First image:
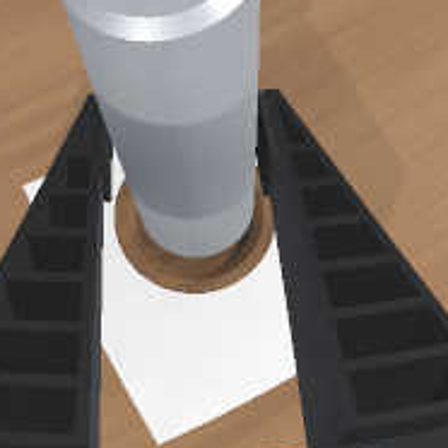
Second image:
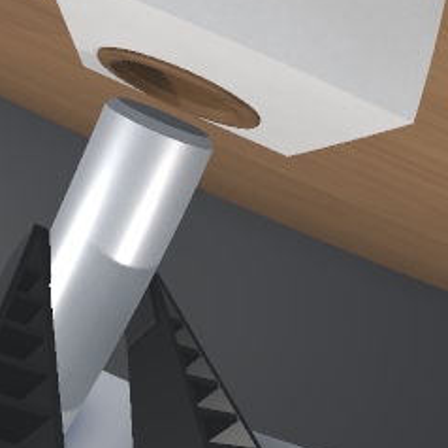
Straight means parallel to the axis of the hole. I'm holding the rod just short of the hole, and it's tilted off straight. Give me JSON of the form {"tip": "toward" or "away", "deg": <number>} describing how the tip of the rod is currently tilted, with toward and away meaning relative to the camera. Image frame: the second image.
{"tip": "toward", "deg": 14}
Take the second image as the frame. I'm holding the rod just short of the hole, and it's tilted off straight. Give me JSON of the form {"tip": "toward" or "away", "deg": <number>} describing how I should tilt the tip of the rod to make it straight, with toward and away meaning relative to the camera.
{"tip": "away", "deg": 14}
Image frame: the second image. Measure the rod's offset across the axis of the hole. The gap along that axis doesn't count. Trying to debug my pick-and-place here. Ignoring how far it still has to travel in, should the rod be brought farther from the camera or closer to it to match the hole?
Closer
